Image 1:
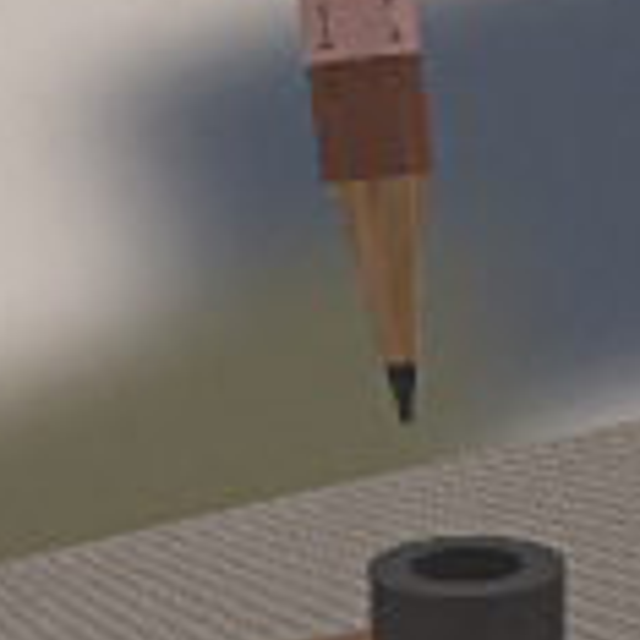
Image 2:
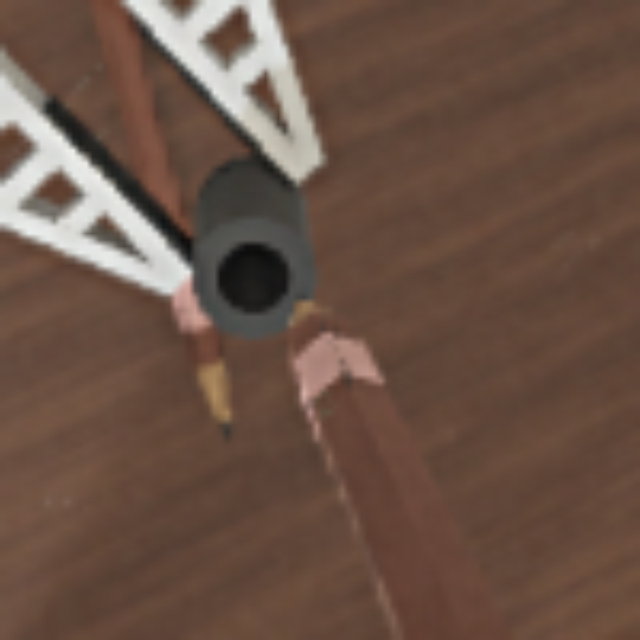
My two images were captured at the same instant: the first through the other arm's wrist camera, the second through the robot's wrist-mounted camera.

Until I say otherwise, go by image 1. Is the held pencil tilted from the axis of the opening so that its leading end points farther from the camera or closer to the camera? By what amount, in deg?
3° closer

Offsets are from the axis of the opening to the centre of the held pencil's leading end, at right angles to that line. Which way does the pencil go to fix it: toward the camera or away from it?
Toward the camera, 3.3 mm.

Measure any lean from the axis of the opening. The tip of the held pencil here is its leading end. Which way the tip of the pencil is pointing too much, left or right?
It points too much to the right.

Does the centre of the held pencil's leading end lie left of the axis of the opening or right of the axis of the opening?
left

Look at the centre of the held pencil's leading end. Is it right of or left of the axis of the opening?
left
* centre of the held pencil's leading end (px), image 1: (406, 422)
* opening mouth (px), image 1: (466, 564)
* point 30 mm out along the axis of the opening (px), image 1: (453, 168)
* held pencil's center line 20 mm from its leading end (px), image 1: (375, 161)
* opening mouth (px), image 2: (253, 278)
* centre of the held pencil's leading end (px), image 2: (300, 299)
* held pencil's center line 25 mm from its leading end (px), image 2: (328, 362)
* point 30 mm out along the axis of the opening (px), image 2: (255, 351)
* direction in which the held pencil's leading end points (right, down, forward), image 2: [-0.10, -0.39, 0.92]
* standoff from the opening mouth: 10.4 mm
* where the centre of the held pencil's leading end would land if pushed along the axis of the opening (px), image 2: (297, 276)
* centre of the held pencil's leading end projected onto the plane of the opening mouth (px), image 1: (412, 552)
